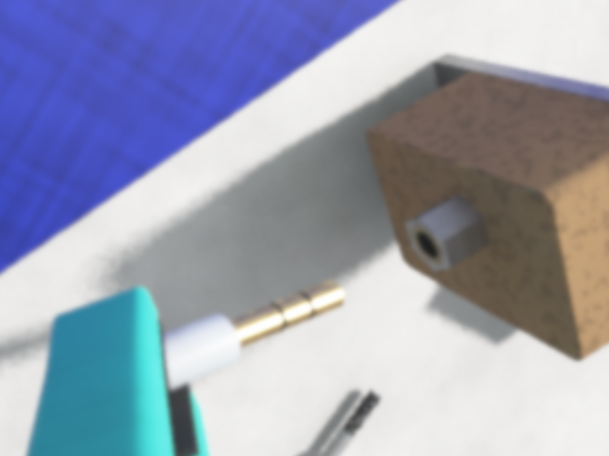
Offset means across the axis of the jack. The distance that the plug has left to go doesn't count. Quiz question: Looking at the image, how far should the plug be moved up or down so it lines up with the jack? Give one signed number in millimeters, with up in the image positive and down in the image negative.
-1.0 mm

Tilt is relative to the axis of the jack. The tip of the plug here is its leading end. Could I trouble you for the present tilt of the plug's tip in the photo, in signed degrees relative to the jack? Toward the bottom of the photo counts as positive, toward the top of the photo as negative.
+7°

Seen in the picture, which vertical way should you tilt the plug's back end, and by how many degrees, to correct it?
Down, 7°

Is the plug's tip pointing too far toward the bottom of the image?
Yes

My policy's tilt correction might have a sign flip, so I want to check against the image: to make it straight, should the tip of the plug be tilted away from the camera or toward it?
The tip should be tilted toward the camera.

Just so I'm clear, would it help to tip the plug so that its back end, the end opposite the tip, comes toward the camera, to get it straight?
No
